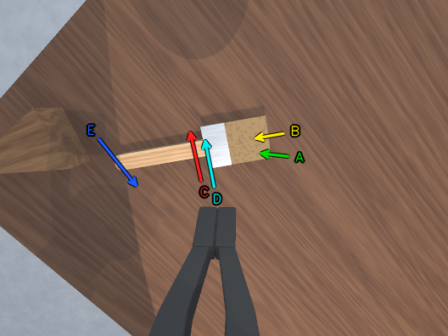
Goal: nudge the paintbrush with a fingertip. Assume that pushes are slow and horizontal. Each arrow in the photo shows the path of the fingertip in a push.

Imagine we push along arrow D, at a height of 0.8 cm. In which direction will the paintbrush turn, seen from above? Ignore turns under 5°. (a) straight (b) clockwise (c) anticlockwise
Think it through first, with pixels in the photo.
The push goes from (214, 187) to (205, 141).
In the photo, it goes mostly up.
The center of mass is at (206, 146).
The push's line passes through the center of mass.
Pushing up, through the center of mass, slides it with almost no turn.
Answer: a
